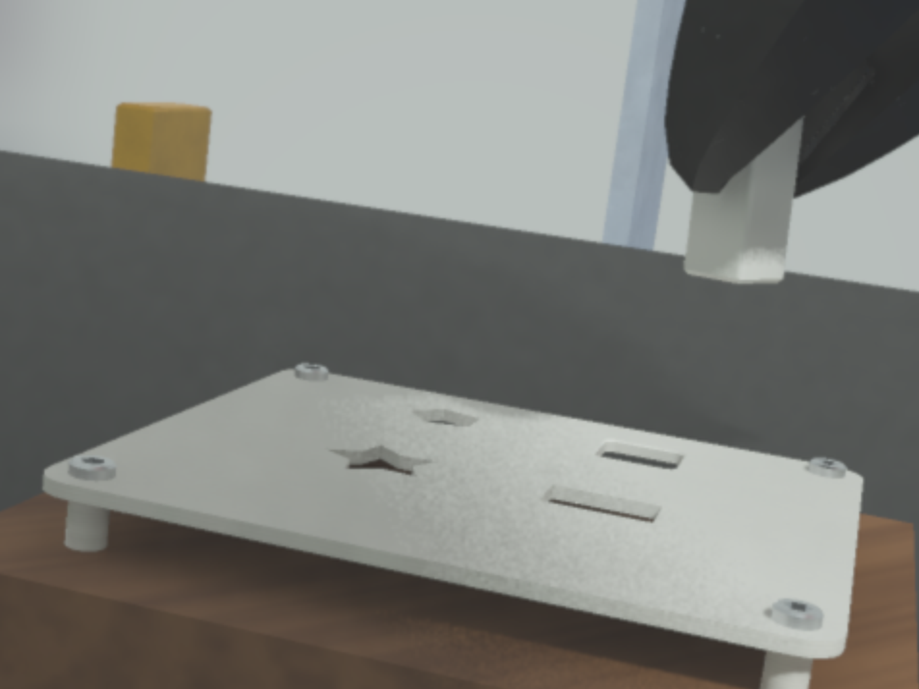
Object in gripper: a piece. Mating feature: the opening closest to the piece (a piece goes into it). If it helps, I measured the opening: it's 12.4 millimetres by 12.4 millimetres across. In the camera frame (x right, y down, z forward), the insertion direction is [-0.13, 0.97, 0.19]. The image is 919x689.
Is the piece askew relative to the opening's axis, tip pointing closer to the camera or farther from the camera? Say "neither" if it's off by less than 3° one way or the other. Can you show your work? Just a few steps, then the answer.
If it were straight, the piece would be seen about 84° from end-on
It's seen about 84° from end-on
Its top leans 84 - 84 = 0°
Answer: neither
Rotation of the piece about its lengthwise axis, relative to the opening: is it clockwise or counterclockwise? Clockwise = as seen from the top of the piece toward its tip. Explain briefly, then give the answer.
Across its tip, its midline runs from (707, 273) to (759, 283)
Matched to the opening, that would run from (700, 274) to (765, 282)
So it's rolled about 31° clockwise
Answer: clockwise
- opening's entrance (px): (639, 453)
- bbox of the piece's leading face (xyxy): [686, 272, 778, 283]
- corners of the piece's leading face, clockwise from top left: (686, 273), (726, 272), (778, 282), (739, 283)
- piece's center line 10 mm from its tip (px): (741, 209)
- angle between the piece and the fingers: 37°
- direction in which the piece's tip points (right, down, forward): [-0.09, 0.98, 0.17]
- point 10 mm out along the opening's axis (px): (649, 389)
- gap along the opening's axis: 28.7 mm
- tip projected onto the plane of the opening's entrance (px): (702, 467)
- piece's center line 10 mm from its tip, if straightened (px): (743, 210)
